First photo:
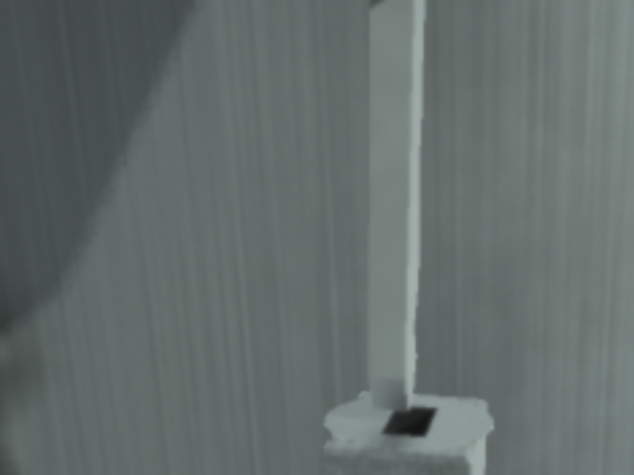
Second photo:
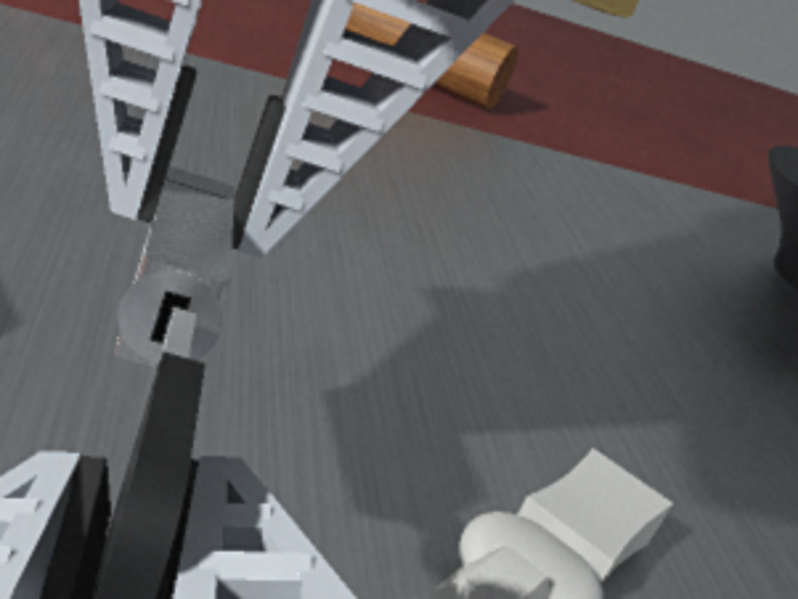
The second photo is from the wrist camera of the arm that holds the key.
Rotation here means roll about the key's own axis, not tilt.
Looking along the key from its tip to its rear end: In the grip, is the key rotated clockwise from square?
No

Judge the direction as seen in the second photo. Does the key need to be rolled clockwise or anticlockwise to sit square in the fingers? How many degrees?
Anticlockwise, 15.9°

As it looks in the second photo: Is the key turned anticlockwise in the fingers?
No
